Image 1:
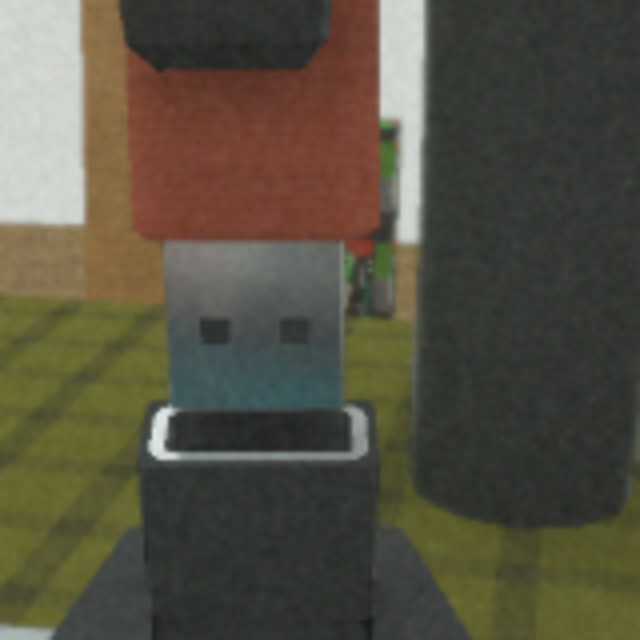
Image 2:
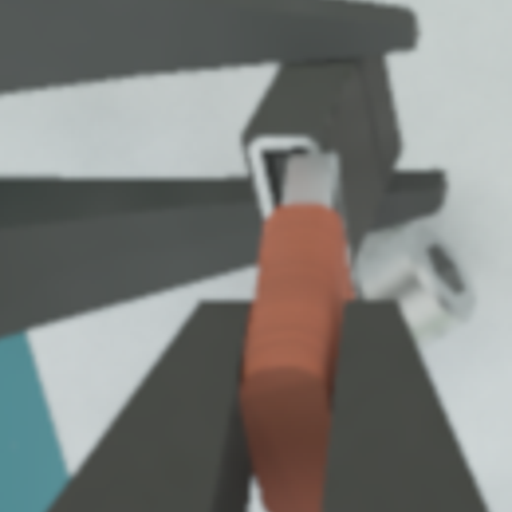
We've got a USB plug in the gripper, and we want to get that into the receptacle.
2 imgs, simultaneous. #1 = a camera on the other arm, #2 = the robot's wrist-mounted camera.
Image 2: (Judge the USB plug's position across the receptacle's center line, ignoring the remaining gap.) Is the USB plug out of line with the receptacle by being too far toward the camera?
Yes
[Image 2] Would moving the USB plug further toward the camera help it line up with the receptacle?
No
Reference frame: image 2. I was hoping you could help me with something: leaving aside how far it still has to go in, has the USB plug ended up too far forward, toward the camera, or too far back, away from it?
forward
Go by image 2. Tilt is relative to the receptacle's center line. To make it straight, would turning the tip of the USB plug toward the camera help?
Yes
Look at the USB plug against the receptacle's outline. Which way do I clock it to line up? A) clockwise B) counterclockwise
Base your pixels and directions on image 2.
B
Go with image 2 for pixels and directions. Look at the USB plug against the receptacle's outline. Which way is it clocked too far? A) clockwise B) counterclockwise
A
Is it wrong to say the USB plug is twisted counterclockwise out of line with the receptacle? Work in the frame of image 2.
Yes
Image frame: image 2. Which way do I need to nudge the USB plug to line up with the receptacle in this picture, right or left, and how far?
Left, 2 mm
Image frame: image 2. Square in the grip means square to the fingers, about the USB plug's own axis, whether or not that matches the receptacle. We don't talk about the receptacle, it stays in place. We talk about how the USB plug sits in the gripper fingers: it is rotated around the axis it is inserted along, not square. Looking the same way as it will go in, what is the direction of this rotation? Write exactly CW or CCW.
CCW
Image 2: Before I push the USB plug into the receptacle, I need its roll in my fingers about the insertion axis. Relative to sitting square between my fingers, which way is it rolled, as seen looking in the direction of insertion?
Counterclockwise
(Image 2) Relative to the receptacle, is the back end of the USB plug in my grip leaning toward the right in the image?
Yes
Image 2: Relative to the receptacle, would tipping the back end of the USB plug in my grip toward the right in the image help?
No
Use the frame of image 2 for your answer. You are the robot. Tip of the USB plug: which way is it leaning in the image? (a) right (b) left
b
